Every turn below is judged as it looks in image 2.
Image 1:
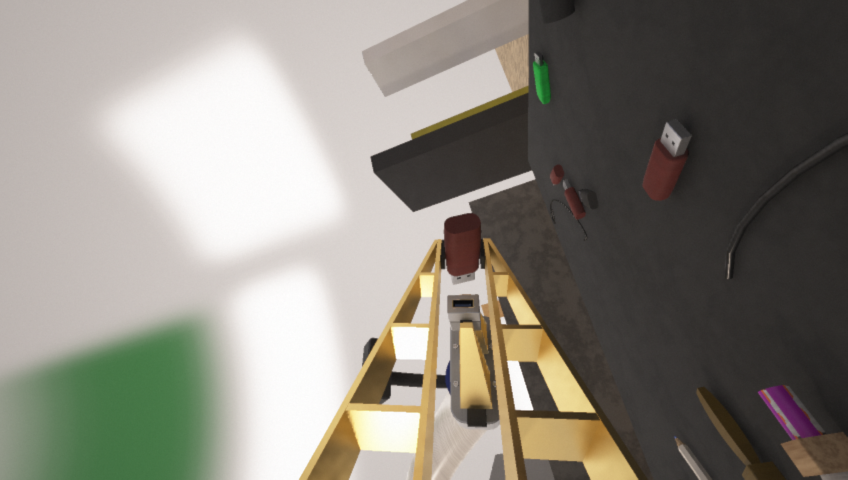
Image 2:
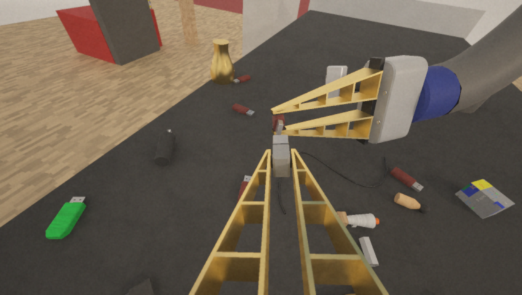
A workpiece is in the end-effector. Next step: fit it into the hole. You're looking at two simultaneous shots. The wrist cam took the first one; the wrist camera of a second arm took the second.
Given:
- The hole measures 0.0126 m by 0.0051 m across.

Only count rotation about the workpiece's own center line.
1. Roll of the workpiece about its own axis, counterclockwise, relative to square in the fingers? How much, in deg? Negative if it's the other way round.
-15
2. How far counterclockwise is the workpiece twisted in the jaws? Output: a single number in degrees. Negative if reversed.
-15
